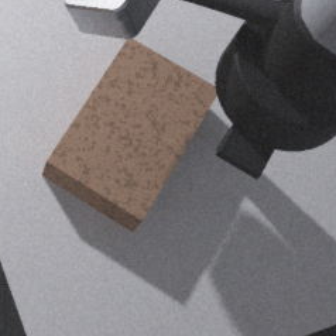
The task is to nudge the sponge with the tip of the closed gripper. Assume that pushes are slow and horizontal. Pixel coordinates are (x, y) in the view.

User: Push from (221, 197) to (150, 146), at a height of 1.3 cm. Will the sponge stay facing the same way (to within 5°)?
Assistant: Yes.

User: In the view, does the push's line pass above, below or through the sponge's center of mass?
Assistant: Through it

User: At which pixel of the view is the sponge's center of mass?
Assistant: (130, 132)

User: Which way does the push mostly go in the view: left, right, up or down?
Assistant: left
